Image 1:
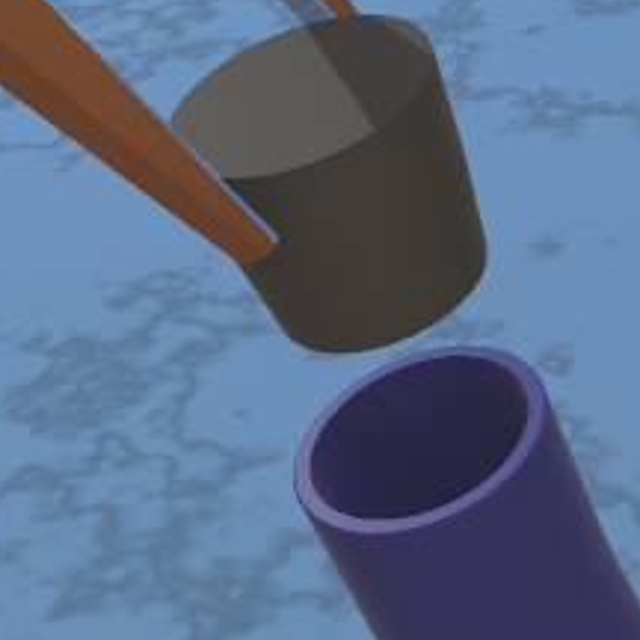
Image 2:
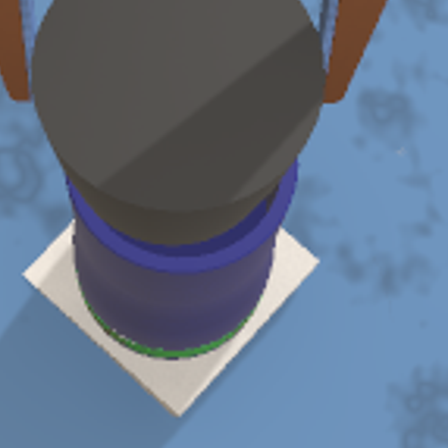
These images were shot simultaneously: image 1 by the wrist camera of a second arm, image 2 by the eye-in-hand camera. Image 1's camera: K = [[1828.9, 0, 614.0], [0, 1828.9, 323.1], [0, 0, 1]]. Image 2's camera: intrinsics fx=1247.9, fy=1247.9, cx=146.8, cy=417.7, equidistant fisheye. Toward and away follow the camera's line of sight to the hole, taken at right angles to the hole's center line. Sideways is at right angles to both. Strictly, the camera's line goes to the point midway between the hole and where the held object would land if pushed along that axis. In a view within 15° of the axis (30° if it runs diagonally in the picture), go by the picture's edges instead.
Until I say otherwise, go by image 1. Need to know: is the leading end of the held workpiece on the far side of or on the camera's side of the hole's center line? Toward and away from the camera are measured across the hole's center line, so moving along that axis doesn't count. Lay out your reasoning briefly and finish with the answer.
Image 1: leading end at [382, 279], hole at [418, 434]
Image 2: leading end at [172, 144], hole at [181, 159]
Let g be the gap along the axis, d the offset away from image 1's camera, and s the offset to the right in image 1
s ≈ 4.5 mm
In image 1 it looks 20.2 mm out along the axis: 0.78 g + 0.62 d - 0.01 s = 20.2
In image 2 it looks -1.5 mm across the axis (right is positive): 0.74 d + 0.67 s = -1.5
Solving: g = 30.8 mm, d = -6.1 mm
Answer: Camera's side
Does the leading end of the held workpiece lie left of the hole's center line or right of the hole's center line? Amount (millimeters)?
4.5 mm right
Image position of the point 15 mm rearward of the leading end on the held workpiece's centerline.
[341, 187]
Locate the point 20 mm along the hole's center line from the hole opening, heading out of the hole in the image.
[368, 330]
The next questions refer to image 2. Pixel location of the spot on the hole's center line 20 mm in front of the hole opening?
[185, 119]
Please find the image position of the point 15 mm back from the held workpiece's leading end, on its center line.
[174, 109]
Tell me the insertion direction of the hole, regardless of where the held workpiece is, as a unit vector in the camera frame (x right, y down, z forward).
[0.00, 0.09, 1.00]
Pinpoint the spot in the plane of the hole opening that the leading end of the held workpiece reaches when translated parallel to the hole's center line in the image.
[168, 201]
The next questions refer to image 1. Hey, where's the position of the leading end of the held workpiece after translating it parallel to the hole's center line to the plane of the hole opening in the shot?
[459, 445]
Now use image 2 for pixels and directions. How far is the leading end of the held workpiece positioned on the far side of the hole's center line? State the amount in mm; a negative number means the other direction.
-7.4
